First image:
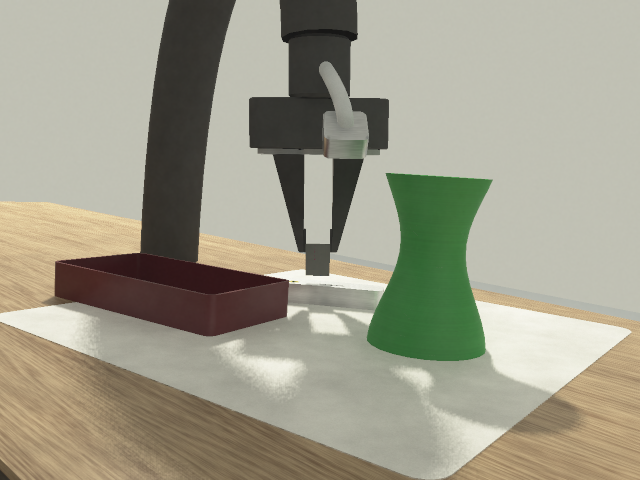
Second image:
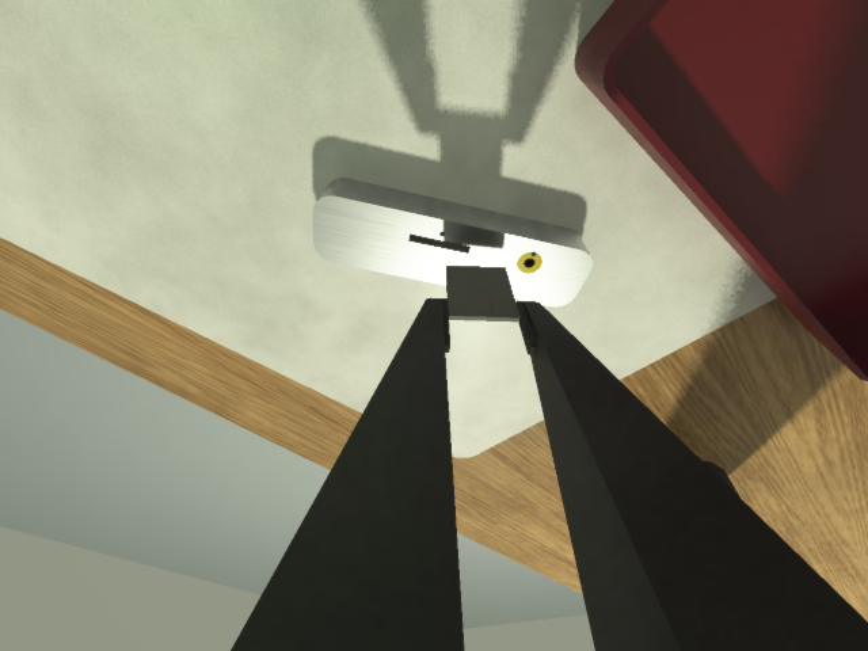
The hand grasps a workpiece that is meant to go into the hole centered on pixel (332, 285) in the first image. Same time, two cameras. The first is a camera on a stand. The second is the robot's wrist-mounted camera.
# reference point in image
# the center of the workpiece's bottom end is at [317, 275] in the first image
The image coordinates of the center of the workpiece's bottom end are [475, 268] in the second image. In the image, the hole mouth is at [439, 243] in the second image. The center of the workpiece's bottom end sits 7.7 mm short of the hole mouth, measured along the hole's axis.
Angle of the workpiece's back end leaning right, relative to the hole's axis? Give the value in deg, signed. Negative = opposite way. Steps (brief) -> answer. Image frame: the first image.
Leading end at [317, 275]
30 mm back along its center line: [317, 245]
If it were straight, that would be at [319, 245]
The difference has a component of 1.6 px left
At about 1.01 px/mm, that's 1.6 / 1.01 = 1.6 mm
Its back end leans asin(1.6 / 30) = 3° that way, so its leading end points right
Final answer: -3

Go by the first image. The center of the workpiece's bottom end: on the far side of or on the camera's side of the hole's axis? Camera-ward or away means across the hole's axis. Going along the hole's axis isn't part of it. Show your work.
The first image: leading end at [317, 275], hole at [332, 285]
The second image: leading end at [475, 268], hole at [439, 243]
Let g be the gap along the axis, d the offset away from the first image's camera, and s the offset to the right in the first image
s ≈ -15.0 mm
In the first image it looks 8.4 mm out along the axis: 0.98 g + 0.18 d = 8.4
In the second image it looks 8.4 mm out along the axis: 0.48 g + 0.88 d - 0.02 s = 8.4
Solving: g = 7.6 mm, d = 5.0 mm
Final answer: far side

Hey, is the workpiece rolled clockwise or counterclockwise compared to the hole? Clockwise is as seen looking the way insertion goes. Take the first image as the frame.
counterclockwise

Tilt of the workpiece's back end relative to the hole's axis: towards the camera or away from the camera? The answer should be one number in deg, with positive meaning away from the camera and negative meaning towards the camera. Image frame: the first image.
-1
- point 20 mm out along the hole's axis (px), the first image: [333, 265]
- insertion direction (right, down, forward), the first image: [-0.06, 0.99, 0.10]
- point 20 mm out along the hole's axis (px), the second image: [437, 270]
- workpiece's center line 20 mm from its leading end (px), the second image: [480, 297]
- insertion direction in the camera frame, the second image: [0.05, -0.66, 0.75]
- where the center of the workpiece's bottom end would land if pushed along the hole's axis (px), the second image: [474, 258]
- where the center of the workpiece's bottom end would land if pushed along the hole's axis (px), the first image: [317, 283]

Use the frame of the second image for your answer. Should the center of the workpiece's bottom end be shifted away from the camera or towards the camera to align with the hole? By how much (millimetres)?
6.8 mm towards

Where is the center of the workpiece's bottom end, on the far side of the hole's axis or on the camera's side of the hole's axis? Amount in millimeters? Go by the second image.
6.8 mm to the far side
